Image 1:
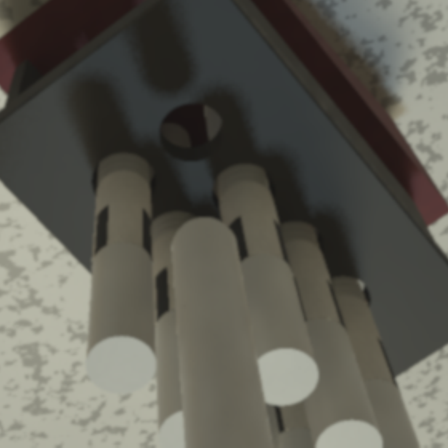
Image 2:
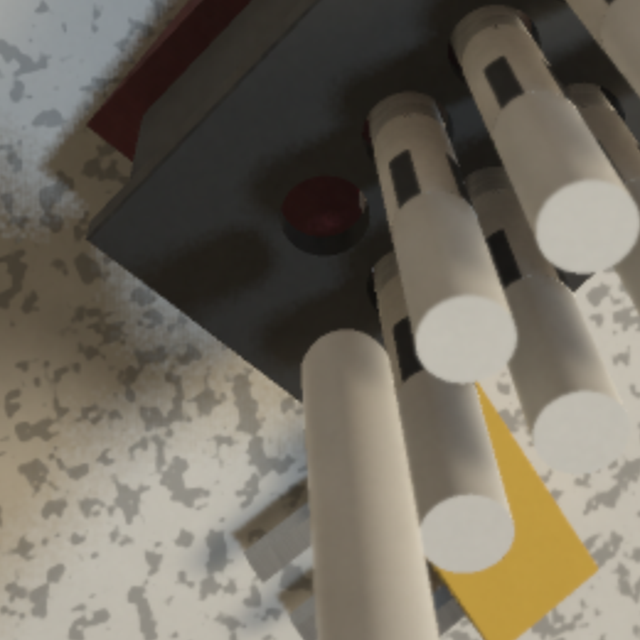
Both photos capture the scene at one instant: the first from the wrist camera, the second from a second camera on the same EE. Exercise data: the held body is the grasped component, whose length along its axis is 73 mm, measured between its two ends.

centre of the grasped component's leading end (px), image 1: (203, 242)
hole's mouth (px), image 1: (191, 132)
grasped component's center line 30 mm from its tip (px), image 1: (226, 430)
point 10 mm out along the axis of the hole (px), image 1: (196, 165)
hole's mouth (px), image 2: (324, 216)
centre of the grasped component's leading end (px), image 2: (345, 364)
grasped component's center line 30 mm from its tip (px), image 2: (375, 618)
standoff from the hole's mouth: 28.3 mm
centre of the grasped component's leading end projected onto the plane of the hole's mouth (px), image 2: (328, 218)
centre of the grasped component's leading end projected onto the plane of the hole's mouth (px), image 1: (189, 134)

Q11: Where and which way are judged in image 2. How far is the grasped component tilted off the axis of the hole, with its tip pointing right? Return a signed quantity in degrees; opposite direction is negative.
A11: 0
